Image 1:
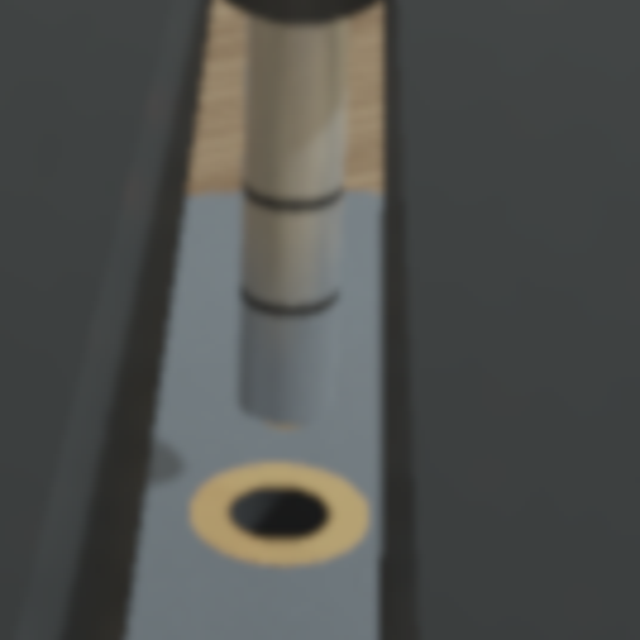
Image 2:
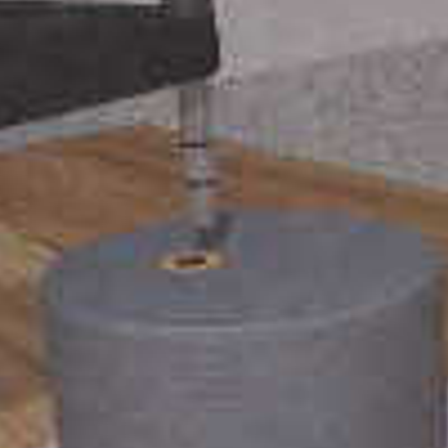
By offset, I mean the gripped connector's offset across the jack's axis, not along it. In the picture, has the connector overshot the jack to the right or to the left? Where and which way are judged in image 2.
It has overshot to the right.
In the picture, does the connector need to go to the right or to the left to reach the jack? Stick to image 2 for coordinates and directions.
It needs to go to the left.
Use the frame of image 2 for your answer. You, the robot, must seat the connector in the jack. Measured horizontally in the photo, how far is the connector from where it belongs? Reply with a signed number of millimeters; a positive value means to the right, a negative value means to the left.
+3.0 mm
